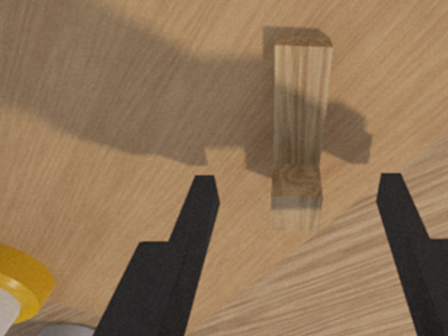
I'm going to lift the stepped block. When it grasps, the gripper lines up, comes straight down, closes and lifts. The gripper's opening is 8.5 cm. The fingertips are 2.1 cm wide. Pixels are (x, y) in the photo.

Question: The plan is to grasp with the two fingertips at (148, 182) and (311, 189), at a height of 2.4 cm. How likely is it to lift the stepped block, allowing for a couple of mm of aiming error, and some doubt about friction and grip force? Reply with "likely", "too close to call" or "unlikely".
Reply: unlikely
